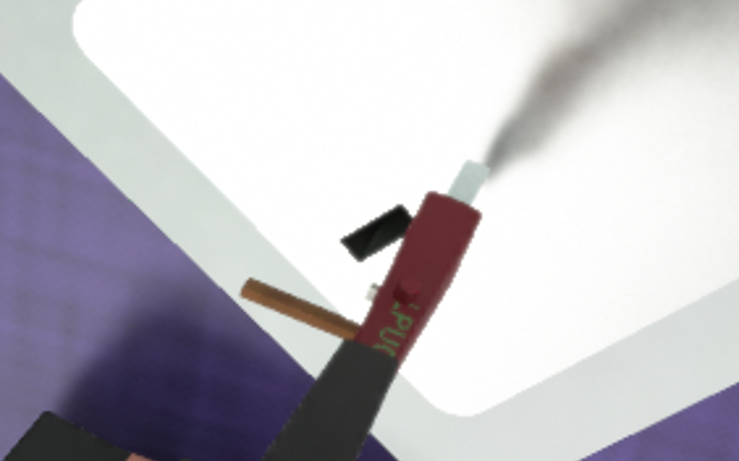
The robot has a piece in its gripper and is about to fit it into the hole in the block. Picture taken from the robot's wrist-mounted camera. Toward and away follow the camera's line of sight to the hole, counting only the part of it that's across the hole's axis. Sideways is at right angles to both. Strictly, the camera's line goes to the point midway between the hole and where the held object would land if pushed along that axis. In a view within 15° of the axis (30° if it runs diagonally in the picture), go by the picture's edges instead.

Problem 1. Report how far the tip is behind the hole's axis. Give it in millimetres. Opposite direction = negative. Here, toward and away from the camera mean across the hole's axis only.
-11.4
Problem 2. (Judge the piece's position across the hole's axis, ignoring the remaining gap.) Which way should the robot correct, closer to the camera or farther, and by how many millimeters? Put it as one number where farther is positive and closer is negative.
+11.4 mm
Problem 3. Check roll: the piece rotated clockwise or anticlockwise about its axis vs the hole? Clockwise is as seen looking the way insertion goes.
Anticlockwise
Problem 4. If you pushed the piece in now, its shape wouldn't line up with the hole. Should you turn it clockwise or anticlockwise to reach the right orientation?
Turn it clockwise.
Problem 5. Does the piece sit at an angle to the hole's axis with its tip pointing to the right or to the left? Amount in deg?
1 degree right
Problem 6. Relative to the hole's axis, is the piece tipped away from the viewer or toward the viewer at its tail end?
Away
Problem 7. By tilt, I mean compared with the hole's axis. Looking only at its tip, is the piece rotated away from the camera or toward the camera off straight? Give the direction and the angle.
Toward the camera, 4°
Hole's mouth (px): (379, 233)
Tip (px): (466, 190)
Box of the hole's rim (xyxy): [341, 206, 418, 260]
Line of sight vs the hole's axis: 39 degrees
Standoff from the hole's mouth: 2.8 mm
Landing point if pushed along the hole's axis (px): (474, 175)
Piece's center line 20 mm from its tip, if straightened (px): (397, 323)
